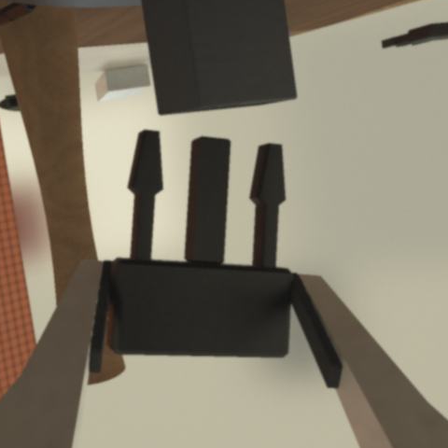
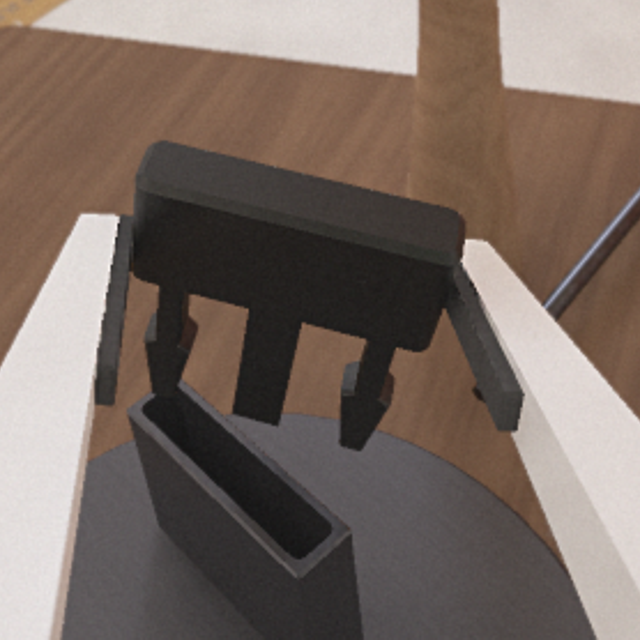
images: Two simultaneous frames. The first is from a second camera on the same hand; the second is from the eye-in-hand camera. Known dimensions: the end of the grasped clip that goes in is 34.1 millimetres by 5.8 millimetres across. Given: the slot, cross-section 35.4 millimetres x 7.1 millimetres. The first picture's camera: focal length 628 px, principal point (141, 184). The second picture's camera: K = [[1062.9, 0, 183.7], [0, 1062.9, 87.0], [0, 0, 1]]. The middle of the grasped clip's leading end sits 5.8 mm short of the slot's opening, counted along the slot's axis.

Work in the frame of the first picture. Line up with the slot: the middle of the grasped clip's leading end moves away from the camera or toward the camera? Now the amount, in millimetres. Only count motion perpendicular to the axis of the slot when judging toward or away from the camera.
toward, 4.5 mm
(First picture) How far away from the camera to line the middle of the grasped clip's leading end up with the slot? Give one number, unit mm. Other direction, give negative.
-4.5
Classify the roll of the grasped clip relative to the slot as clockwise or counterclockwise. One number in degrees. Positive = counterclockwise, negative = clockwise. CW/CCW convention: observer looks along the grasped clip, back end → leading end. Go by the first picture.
36
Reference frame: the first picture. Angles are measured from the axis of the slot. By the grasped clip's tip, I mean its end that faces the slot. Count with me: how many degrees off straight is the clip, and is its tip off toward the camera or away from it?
10 degrees, away from the camera.
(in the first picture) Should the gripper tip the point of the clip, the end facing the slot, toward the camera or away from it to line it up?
Toward the camera
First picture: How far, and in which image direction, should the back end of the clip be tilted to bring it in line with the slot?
11° to the right
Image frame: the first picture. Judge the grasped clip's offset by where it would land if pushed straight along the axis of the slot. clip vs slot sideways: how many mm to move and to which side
5.6 mm, right
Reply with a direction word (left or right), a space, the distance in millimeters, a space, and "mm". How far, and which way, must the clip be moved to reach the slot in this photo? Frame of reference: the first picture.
right 5.6 mm
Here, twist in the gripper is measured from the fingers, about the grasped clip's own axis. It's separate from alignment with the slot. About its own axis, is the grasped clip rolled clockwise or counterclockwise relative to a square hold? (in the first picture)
clockwise
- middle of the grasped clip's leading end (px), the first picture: (211, 138)
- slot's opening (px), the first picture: (234, 106)
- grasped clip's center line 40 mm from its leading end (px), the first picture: (199, 330)
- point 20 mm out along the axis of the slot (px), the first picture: (247, 203)
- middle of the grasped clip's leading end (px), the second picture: (259, 405)
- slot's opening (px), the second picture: (230, 464)
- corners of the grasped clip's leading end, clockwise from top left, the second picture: (161, 360), (368, 416), (362, 452), (150, 393)
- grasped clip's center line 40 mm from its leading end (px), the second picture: (294, 221)
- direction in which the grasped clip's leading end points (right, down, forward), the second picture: [-0.06, 0.74, 0.67]
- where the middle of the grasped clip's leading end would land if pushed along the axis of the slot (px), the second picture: (263, 431)
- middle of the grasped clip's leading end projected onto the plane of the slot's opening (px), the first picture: (207, 111)
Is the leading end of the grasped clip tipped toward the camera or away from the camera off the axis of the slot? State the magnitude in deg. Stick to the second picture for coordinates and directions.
away, 10 deg
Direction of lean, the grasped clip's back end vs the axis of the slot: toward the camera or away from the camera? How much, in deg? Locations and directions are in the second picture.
toward, 10 deg
